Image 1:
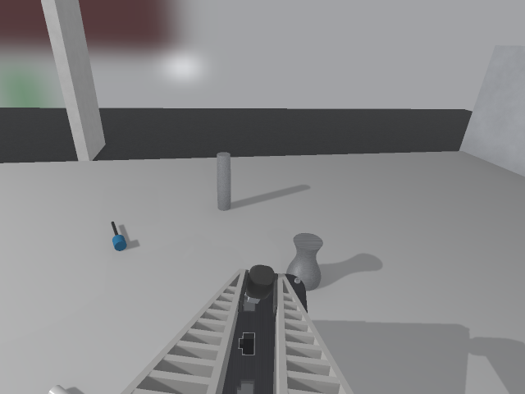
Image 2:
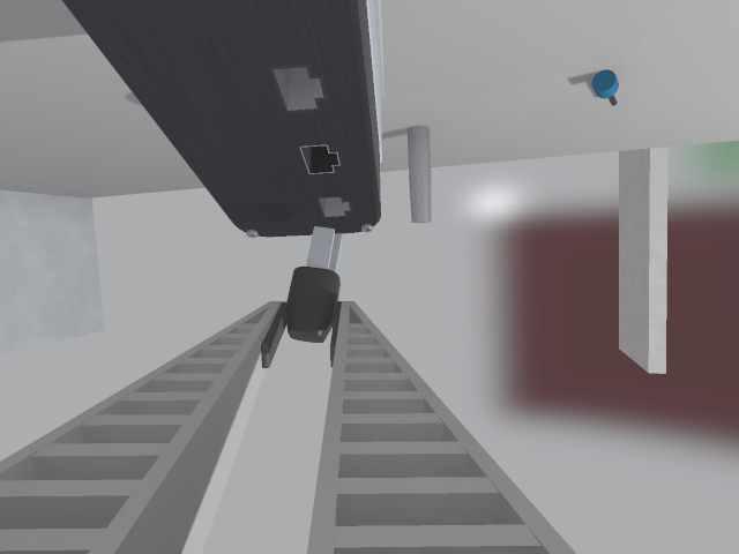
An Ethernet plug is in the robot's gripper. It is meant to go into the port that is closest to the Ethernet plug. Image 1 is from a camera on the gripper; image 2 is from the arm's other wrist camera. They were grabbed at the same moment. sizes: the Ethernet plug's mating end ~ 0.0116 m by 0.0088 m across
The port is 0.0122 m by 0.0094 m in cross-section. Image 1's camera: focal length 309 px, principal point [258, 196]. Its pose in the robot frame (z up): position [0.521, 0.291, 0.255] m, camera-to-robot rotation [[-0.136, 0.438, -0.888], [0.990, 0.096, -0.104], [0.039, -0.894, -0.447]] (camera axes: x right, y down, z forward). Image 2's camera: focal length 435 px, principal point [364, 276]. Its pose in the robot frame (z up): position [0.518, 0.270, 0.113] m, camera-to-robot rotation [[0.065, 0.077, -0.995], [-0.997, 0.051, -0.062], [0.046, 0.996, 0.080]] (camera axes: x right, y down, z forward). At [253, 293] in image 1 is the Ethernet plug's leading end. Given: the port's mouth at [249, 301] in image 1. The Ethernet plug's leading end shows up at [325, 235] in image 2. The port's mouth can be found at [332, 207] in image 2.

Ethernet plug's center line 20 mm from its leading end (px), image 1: [259, 283]
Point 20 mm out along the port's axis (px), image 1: [250, 290]
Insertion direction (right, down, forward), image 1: [-0.04, 0.60, 0.80]
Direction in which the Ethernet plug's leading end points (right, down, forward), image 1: [-0.17, 0.56, 0.81]
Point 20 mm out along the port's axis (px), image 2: [331, 261]
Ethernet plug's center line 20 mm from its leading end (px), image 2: [315, 291]
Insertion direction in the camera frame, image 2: [-0.01, -0.93, 0.37]
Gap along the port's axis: 9.8 mm
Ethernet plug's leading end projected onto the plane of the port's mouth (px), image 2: [326, 210]
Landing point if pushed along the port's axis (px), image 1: [253, 299]
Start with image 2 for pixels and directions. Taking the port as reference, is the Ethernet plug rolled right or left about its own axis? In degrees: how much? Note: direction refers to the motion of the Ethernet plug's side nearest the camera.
Right, 6 degrees
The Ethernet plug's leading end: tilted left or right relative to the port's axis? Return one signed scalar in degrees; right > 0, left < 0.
+8
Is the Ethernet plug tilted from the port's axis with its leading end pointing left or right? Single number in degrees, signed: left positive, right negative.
-8
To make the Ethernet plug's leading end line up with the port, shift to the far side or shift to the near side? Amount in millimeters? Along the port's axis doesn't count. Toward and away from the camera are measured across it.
Near side, 2.0 mm
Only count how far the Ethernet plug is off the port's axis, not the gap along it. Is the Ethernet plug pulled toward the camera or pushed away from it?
pushed
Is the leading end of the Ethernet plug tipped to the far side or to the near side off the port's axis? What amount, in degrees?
Far side, 1 degree
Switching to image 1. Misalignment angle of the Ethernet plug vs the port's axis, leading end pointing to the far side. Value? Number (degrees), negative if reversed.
+2
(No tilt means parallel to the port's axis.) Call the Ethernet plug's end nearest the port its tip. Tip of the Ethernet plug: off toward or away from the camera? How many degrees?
Away, 2°
